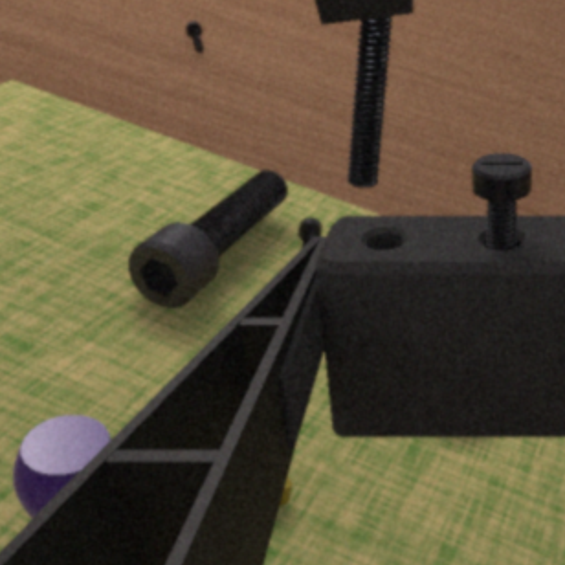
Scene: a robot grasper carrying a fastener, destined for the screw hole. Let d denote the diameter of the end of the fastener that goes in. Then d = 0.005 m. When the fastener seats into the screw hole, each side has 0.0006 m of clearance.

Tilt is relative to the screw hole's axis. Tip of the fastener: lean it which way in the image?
Right
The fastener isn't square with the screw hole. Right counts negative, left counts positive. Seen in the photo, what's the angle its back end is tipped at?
-8°
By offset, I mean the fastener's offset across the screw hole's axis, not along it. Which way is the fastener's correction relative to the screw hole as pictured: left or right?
Right
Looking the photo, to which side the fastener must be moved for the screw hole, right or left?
Right
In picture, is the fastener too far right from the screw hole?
No
